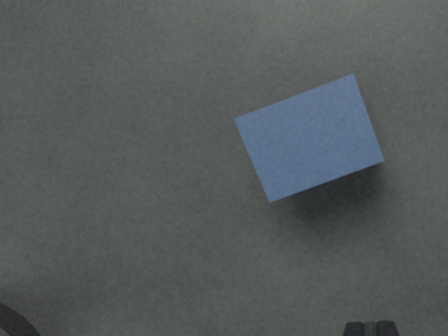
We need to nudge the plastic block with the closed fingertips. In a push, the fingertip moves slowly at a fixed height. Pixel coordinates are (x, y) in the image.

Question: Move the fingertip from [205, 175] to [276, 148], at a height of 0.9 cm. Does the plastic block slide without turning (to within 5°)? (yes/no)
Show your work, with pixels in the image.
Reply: In the image, it goes mostly right.
The center of mass is at [314, 135]. Projected to the push's height, it's at [317, 132].
The push's line passes through the center of mass.
Pushing right, through the center of mass, slides it with almost no turn.
Answer: yes
